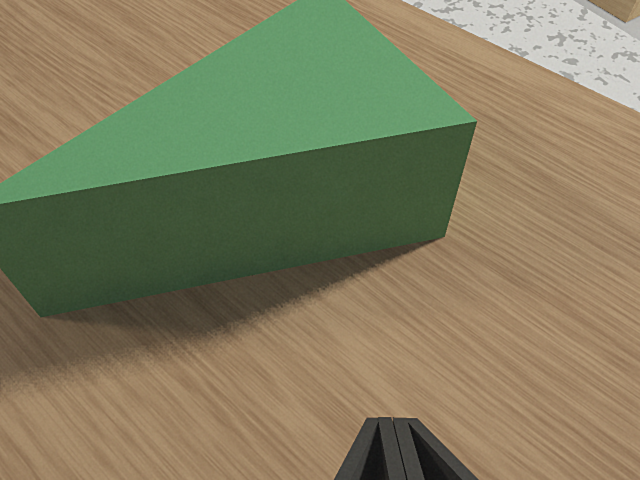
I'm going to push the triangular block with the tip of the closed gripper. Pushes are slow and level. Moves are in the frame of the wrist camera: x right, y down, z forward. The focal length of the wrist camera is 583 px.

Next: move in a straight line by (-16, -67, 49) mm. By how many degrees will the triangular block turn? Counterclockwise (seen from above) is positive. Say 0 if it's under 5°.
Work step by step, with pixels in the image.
The push goes from (390, 455) to (299, 98).
In the image, it goes mostly up.
The center of mass is at (275, 156). Projected to the push's height, it's at (272, 133).
The push's line passes right of the center of mass.
Pushing up, right of the center of mass, turns it counterclockwise.
Answer: 30

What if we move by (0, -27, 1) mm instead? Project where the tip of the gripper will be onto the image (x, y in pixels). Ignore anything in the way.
(387, 280)
